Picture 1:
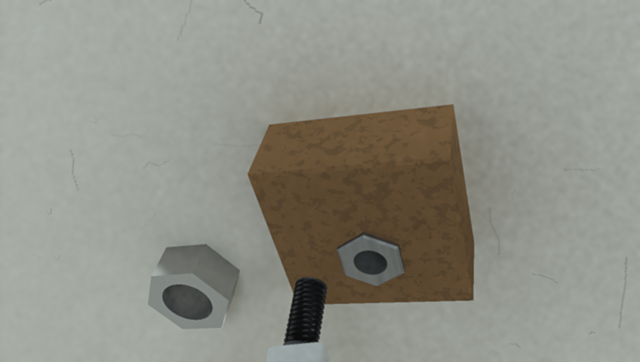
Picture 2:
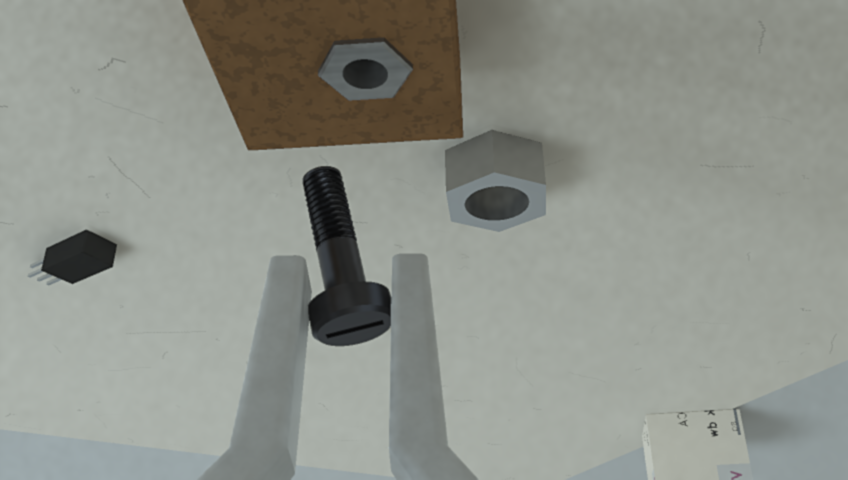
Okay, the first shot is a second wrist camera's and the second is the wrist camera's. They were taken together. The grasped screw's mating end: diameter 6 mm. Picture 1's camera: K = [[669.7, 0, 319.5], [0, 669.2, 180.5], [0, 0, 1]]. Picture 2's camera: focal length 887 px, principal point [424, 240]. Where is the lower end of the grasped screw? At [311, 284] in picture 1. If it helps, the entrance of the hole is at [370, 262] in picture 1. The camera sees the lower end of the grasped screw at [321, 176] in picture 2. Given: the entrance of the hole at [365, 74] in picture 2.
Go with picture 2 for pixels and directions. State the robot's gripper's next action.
Tilt the grasped screw's back end 13° to the left, pivoting on its leading end. Shift the grasped screw 0.57 cm to the right and 0.88 cm nearer to the camera. Then push it straight in.
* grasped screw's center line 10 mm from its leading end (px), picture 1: [302, 336]
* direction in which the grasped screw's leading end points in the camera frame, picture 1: [0.15, -0.78, 0.61]
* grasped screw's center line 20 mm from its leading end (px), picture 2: [347, 296]
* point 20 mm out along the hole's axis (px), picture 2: [361, 190]
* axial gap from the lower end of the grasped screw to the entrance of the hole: 1.23 cm
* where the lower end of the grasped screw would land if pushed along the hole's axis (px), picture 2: [325, 110]
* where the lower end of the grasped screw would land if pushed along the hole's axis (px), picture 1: [324, 237]
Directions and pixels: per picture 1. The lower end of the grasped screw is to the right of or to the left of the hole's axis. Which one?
left
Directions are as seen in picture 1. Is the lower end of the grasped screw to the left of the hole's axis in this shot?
yes
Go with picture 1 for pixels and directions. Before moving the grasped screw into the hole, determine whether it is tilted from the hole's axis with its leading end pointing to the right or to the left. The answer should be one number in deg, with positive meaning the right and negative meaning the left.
-4
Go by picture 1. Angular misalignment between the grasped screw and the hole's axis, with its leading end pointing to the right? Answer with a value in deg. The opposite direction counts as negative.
-4
